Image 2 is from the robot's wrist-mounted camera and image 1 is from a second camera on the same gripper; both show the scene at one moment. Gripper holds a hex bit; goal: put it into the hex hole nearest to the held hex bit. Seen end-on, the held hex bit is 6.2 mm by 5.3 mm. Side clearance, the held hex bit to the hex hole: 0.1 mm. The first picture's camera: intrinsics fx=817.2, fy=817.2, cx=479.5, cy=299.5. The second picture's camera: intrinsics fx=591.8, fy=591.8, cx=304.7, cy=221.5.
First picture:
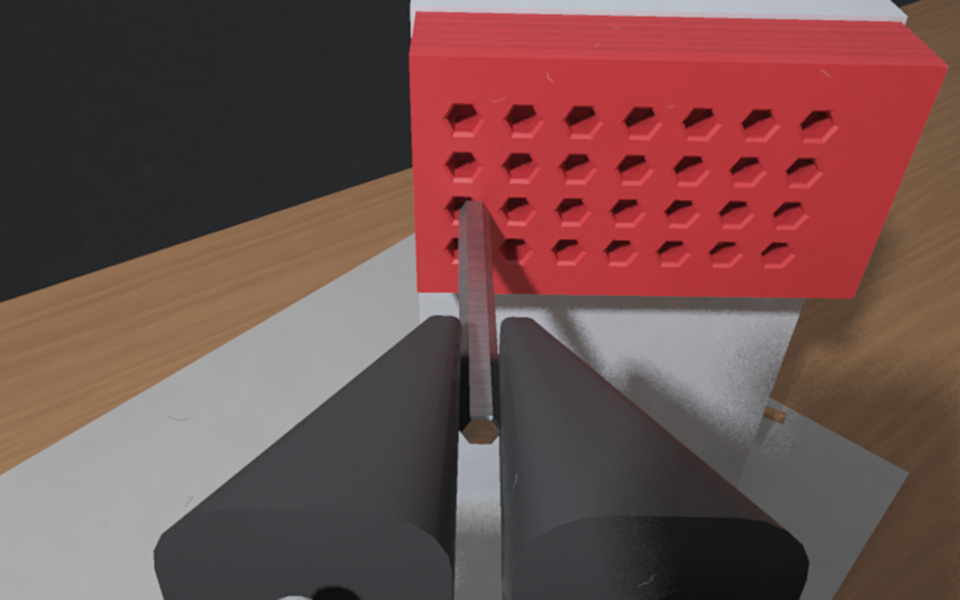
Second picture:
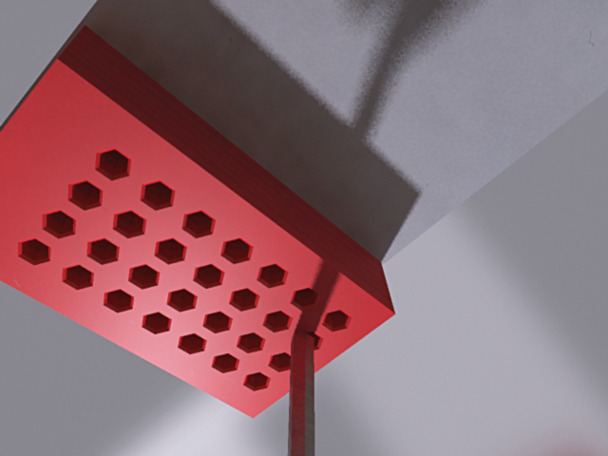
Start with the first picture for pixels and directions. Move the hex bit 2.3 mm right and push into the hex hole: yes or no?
No. That move goes the wrong way. Swing the hex bit's rear end 5° away from the camera, pivoting on its tip. Move the hex bit 2.3 mm left. Then slide it straight in.
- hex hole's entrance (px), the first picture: (462, 210)
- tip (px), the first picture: (473, 211)
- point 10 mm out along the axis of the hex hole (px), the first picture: (461, 239)
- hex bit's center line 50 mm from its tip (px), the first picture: (479, 370)
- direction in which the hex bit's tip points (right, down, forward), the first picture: [-0.02, -0.57, 0.82]
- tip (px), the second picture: (302, 339)
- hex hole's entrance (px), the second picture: (308, 342)
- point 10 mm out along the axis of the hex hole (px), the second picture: (311, 371)
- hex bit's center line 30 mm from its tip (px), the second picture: (301, 444)
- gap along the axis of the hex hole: 0.4 mm
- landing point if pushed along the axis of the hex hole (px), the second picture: (302, 338)
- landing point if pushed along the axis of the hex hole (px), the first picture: (473, 210)
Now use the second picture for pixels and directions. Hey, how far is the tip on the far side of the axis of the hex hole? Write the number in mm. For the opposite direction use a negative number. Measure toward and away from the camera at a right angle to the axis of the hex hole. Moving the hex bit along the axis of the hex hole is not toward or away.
-1.7
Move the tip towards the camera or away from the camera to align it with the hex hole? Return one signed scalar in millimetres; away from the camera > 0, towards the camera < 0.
+1.7
